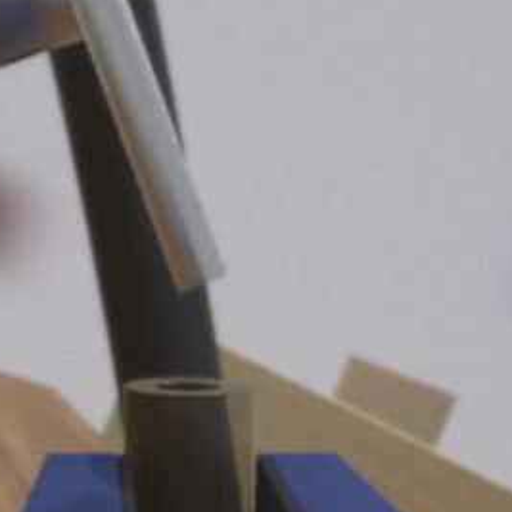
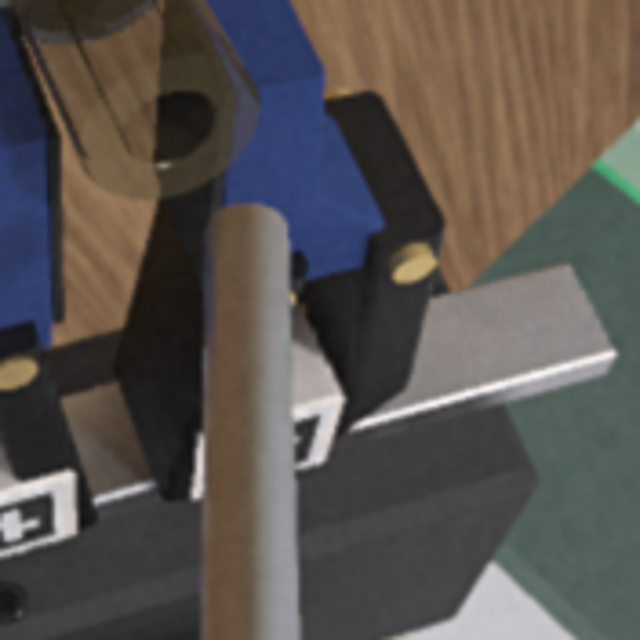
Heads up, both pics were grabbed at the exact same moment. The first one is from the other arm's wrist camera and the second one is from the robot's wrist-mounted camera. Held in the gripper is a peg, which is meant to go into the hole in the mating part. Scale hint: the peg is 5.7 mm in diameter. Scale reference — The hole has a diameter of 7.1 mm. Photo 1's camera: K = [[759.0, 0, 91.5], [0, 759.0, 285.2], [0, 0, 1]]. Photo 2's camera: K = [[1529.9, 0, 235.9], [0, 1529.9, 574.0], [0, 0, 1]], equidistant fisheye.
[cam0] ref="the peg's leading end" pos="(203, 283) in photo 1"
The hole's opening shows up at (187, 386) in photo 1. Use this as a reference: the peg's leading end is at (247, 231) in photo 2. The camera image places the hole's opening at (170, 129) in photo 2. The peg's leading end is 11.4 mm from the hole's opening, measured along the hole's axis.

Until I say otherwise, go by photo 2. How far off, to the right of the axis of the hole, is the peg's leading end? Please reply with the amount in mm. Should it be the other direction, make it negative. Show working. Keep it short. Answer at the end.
Leading end at (247, 231), hole at (170, 129)
Gap along the axis ≈ 11.4 mm
Pushed straight in, it lands at (192, 127)
Its miss has a component of 20.7 px to the right
Scale that way ≈ 13.55 px/mm
Offset = 20.7 / 13.55 = 1.5 mm
=> 1.5
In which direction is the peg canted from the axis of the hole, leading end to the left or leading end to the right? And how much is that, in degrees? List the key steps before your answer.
Leading end at (247, 231)
30 mm back along its center line: (250, 608)
If it were straight, that would be at (424, 583)
The difference has a component of 166.1 px to the left
At about 17.02 px/mm, that's 166.1 / 17.02 = 9.8 mm
Its rear end leans asin(9.8 / 30) = 19° that way, so its leading end points to the right
=> Right, 19 deg
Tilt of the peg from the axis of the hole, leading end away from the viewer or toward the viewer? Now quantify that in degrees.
Away, 7 deg
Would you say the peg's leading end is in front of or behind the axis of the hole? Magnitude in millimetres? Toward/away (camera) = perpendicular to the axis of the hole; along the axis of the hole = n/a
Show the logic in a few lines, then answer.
Photo 2: leading end at (247, 231), hole at (170, 129)
Photo 1: leading end at (203, 283), hole at (187, 386)
Let g be the gap along the axis, d the offset away from photo 2's camera, and s the offset to the right in photo 2
s ≈ 1.5 mm
In photo 2 it looks 8.7 mm out along the axis: 0.72 g + 0.7 d - 0.01 s = 8.7
In photo 1 it looks 11.3 mm out along the axis: 0.99 g - 0.12 d + 0.06 s = 11.3
Solving: g = 11.4 mm, d = 0.7 mm
=> Behind, 0.7 mm
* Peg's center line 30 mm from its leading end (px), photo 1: (109, 29)
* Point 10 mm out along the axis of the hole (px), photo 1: (187, 296)
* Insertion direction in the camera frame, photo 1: [0.00, 1.00, 0.00]
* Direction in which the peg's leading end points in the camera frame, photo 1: [0.35, 0.94, 0.00]
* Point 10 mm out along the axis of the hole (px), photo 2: (217, 221)
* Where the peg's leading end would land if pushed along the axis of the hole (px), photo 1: (203, 386)
